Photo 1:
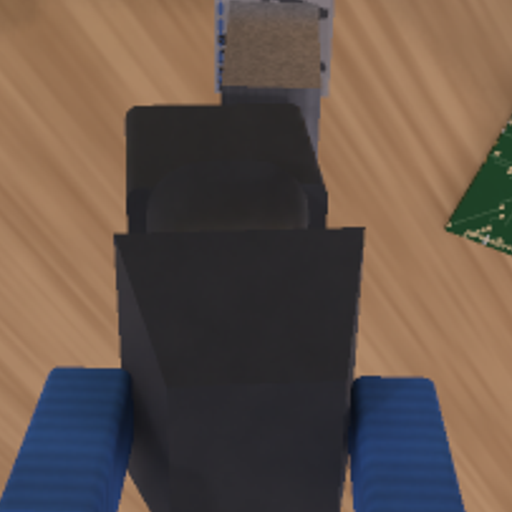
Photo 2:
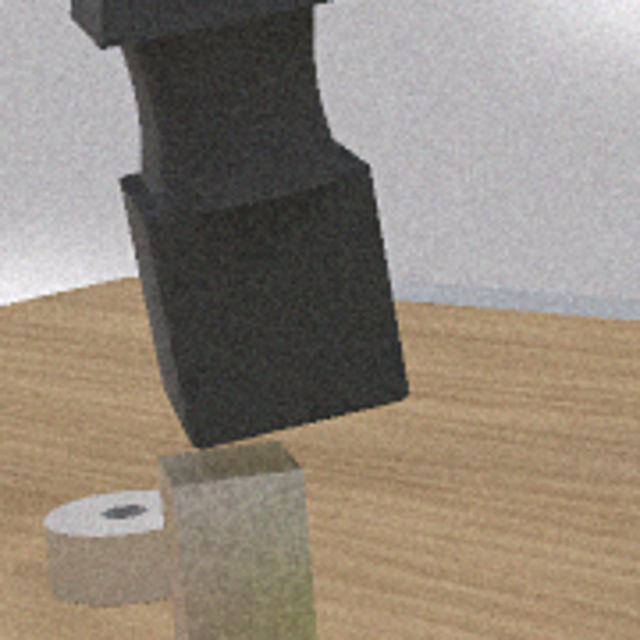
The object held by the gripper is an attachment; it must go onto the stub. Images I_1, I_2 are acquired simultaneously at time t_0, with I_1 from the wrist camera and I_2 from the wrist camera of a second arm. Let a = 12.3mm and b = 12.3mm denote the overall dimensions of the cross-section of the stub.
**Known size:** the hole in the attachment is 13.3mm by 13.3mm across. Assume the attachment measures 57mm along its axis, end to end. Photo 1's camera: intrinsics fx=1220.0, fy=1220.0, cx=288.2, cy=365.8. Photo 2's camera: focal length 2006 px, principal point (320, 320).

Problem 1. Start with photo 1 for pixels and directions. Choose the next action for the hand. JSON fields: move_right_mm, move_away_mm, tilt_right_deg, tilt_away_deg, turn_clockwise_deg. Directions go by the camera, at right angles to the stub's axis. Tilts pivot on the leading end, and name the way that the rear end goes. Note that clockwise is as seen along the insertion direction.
{"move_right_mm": 6.5, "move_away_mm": -5.2, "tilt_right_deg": -6, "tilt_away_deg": 5, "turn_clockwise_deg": 0}

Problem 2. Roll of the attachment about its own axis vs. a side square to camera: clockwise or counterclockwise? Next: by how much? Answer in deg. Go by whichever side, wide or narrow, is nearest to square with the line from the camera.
7° clockwise
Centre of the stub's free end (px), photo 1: (270, 132)
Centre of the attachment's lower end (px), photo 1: (214, 184)
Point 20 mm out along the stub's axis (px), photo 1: (267, 216)
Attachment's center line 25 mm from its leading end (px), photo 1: (229, 285)
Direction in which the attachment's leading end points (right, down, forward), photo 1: [-0.11, -0.56, 0.82]
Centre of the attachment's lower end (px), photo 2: (282, 393)
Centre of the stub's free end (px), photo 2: (228, 462)
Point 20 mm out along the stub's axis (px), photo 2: (209, 258)
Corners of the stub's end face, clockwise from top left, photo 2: (156, 456), (279, 440), (303, 469), (173, 486)
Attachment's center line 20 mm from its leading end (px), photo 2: (245, 199)
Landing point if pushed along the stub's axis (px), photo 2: (287, 442)
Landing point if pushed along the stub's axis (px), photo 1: (216, 164)

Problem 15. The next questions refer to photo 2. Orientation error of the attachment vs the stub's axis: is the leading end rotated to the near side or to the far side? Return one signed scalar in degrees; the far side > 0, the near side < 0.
6

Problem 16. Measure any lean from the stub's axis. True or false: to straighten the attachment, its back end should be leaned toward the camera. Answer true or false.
false
